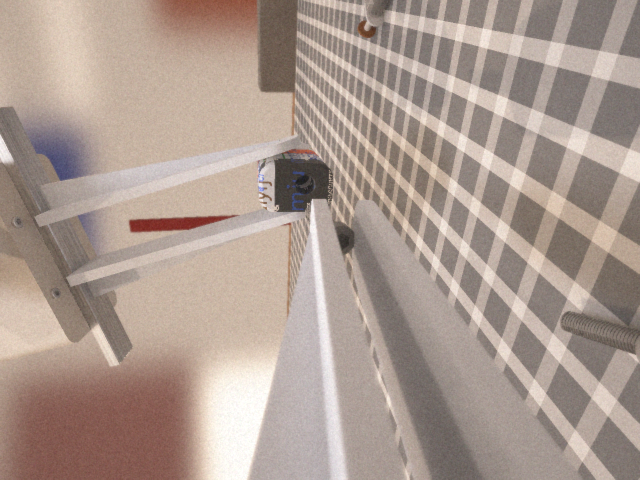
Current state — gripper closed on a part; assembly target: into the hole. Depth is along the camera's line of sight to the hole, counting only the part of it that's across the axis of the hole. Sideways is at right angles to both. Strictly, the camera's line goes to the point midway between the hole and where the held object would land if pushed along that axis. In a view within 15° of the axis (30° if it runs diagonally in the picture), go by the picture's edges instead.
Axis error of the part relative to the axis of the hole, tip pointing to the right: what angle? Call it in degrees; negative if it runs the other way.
-7
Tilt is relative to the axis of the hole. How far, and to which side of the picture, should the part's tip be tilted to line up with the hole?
7° to the right
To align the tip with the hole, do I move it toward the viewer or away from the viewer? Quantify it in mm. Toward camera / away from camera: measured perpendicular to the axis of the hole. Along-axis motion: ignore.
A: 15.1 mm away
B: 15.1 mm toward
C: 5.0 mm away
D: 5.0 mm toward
D
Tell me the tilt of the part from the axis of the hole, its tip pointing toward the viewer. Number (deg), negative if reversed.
4
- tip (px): [312, 212]
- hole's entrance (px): [305, 185]
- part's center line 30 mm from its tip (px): [341, 241]
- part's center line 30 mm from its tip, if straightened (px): [326, 241]
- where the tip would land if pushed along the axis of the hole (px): [306, 198]
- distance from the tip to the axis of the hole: 5.3 mm
